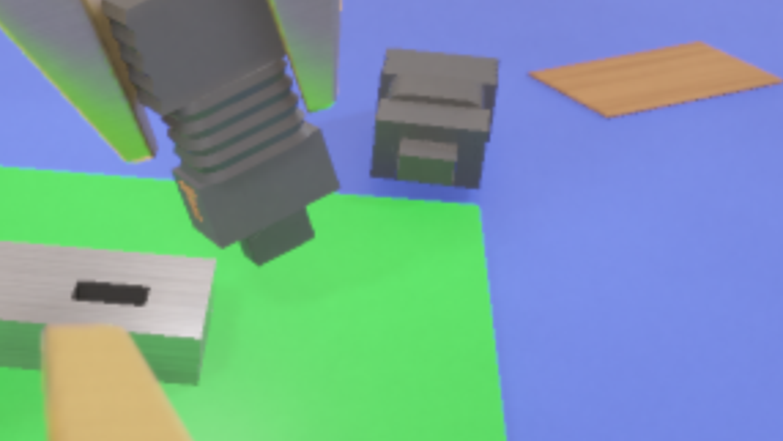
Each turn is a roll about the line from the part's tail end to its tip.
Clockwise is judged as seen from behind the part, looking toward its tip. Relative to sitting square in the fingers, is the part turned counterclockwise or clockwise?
Counterclockwise
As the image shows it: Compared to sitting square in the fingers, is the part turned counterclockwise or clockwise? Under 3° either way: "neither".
Counterclockwise
